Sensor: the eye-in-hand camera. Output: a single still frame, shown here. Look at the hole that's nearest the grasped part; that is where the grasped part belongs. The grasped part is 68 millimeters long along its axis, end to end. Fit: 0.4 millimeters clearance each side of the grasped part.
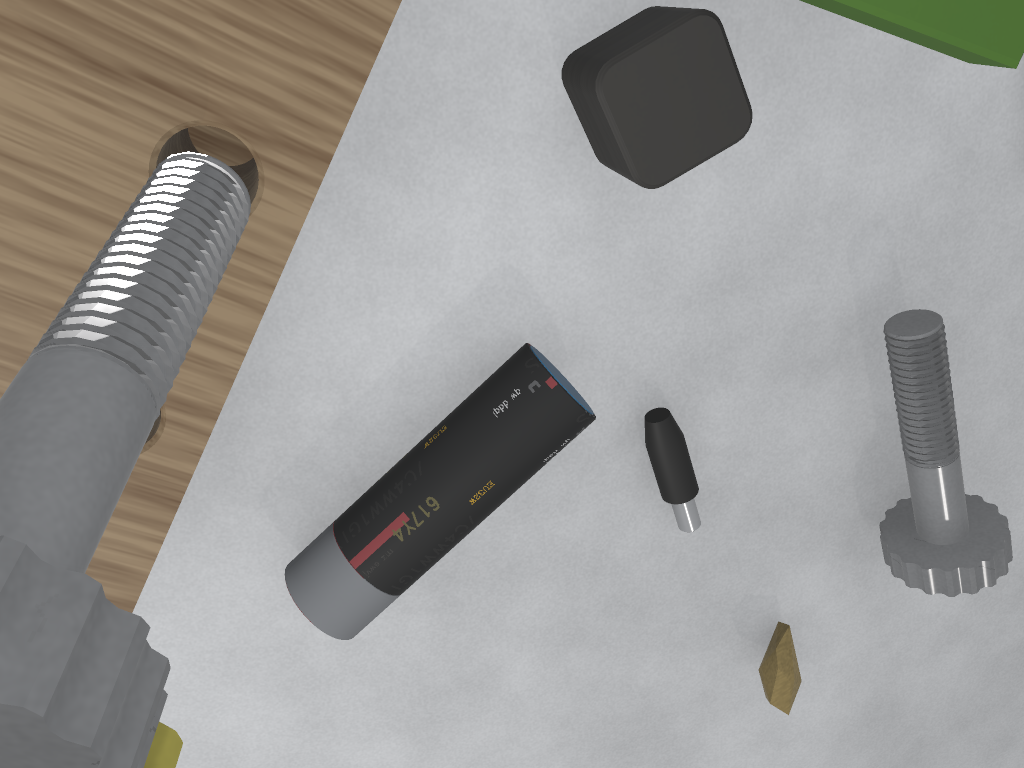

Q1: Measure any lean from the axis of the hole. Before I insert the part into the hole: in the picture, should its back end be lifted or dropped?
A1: Lifted
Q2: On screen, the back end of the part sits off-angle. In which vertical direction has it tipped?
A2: Down
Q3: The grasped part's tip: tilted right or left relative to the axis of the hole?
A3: Right
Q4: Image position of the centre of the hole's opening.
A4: (207, 177)
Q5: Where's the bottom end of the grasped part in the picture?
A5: (202, 195)
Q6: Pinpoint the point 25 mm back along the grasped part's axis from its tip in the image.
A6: (129, 325)
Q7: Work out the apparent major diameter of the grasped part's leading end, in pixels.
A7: 104 px
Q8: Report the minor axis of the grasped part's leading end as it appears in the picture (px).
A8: 79 px
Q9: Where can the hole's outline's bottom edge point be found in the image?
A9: (214, 225)
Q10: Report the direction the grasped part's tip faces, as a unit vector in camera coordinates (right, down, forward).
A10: [0.02, -0.66, 0.75]
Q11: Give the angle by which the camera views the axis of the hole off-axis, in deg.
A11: 12 deg
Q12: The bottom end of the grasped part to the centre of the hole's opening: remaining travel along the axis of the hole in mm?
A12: Hard to tell from nearly end-on: roughly 6 to 19 mm. A side view would settle it.
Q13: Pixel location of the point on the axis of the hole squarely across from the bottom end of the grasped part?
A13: (199, 196)
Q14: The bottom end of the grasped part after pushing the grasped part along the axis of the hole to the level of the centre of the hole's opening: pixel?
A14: (209, 176)
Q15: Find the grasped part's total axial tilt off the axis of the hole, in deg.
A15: 22 deg
